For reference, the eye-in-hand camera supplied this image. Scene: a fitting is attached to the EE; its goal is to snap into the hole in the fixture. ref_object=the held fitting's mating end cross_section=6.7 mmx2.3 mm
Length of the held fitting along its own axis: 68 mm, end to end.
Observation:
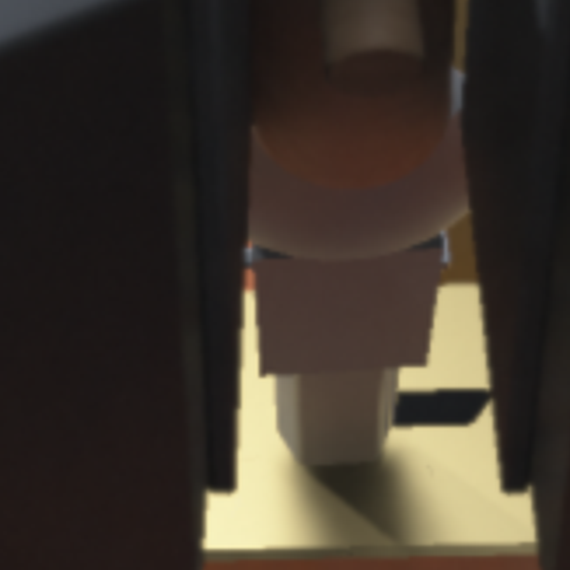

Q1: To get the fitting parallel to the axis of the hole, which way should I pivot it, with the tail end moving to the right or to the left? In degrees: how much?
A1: 3 degrees left
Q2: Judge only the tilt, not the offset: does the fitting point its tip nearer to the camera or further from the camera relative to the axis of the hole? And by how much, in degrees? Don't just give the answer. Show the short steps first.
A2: If it were straight, the fitting would be seen about 47° from end-on
It's seen about 18° from end-on
Its tail end leans 47 - 18 = 29° nearer to the camera, so its tip points further from the camera
Final answer: 29 degrees further
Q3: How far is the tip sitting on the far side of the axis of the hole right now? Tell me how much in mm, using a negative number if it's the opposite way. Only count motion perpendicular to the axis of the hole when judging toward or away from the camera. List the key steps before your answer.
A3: Tip at [336, 444], hole at [429, 407]
Gap along the axis ≈ 0.7 mm
Pushed straight in, it lands at [337, 453]
Its miss has a component of 42.2 px nearer to the camera
Scale that way ≈ 12.55 px/mm
Offset = 42.2 / 12.55 = 3.4 mm
Final answer: -3.4
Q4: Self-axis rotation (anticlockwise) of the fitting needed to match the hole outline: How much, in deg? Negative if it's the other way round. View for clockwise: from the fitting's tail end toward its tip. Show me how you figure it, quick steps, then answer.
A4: Across its tip, its midline runs from [278, 447] to [394, 440]
Matched to the hole, that would run from [278, 443] to [394, 444]
So it's rolled about 4° anticlockwise
Final answer: -4
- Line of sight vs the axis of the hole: 48 degrees
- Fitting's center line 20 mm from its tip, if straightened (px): [318, 144]
